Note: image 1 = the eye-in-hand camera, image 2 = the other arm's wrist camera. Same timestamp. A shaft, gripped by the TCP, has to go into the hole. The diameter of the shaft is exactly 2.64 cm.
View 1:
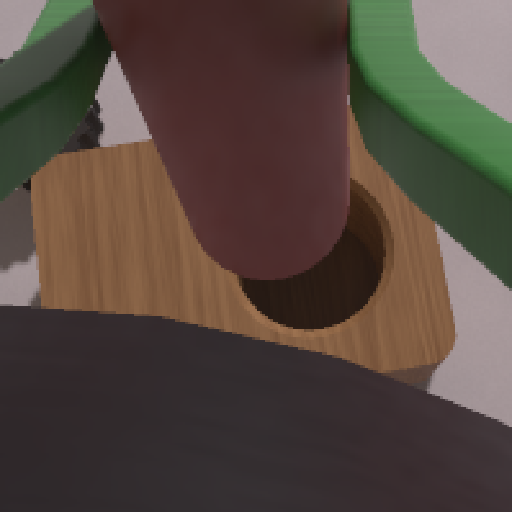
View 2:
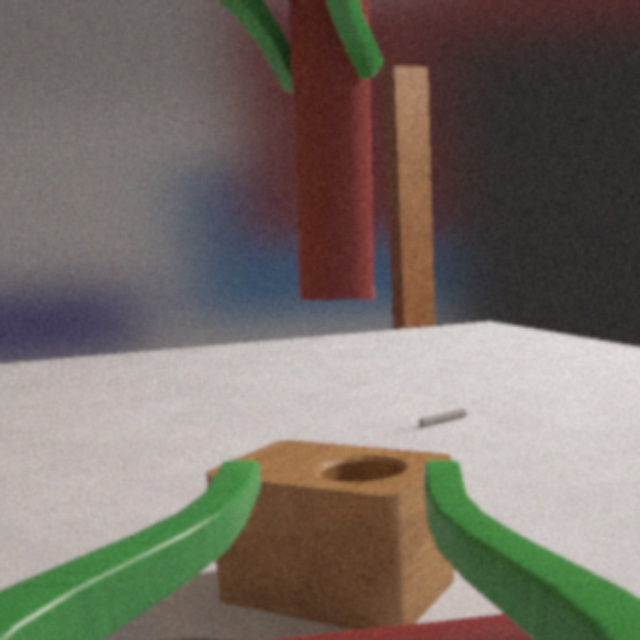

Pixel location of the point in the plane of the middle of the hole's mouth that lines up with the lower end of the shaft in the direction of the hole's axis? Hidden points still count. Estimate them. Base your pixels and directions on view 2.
(346, 467)
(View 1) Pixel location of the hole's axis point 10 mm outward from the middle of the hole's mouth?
(308, 242)
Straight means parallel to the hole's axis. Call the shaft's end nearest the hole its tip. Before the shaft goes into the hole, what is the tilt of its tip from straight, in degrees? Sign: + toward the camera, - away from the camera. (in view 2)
+3.5°
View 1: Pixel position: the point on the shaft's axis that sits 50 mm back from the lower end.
(246, 94)
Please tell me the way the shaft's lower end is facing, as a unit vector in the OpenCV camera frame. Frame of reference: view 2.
[0.01, 0.98, 0.20]
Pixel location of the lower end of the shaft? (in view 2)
(336, 299)
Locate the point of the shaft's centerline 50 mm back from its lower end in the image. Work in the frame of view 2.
(332, 150)
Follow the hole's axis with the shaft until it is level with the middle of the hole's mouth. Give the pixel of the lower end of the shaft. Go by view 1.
(282, 259)
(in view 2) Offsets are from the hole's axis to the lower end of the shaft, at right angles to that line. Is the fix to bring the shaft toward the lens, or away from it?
Toward the lens, 2 mm.
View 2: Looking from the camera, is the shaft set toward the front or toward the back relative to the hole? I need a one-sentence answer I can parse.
It is set toward the back.
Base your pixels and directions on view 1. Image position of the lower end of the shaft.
(268, 198)
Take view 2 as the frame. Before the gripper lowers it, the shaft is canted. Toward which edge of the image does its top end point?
Right
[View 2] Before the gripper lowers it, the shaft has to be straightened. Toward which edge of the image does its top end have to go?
Left
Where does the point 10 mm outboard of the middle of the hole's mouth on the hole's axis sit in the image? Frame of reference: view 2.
(359, 442)
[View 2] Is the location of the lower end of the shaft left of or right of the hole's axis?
left
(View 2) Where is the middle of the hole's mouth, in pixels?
(361, 468)
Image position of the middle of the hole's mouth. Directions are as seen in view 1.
(309, 250)
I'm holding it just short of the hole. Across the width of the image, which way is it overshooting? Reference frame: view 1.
To the left.
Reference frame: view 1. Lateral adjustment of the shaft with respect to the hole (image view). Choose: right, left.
Right
